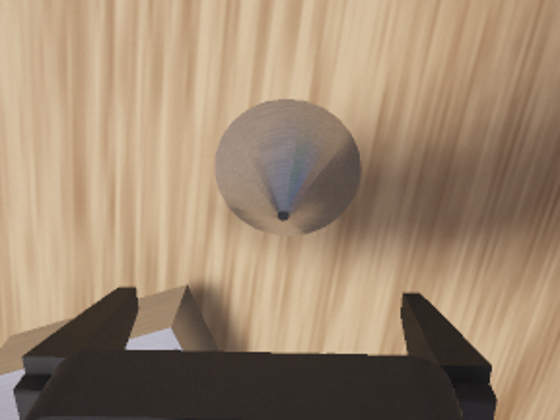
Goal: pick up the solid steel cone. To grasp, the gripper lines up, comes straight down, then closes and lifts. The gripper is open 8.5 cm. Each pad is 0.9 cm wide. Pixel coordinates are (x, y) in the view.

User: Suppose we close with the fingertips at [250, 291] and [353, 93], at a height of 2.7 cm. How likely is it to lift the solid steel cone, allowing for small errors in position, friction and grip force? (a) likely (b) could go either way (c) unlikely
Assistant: b
